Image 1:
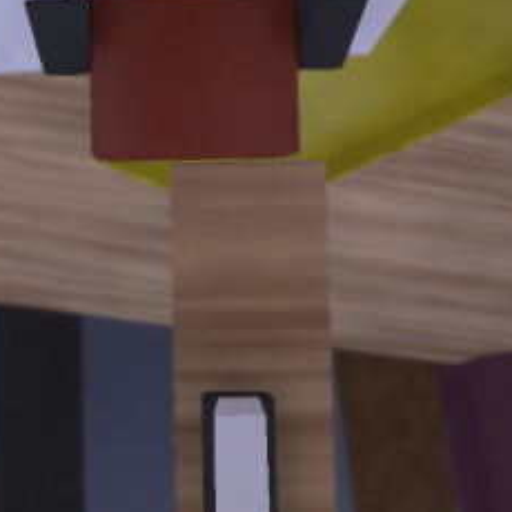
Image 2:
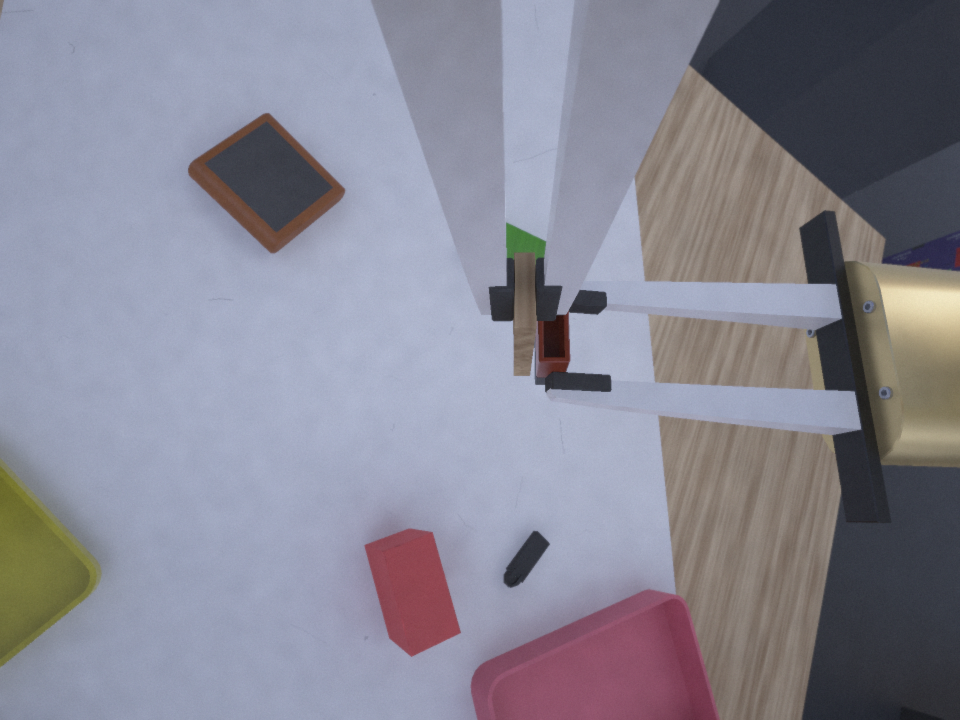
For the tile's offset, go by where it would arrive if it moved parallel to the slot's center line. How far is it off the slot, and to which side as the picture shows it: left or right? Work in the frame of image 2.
9.8 mm to the left

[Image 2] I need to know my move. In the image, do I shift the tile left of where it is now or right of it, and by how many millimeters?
Right of it, 9.8 mm

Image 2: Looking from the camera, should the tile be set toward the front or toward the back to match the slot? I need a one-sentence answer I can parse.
It should be set toward the back.
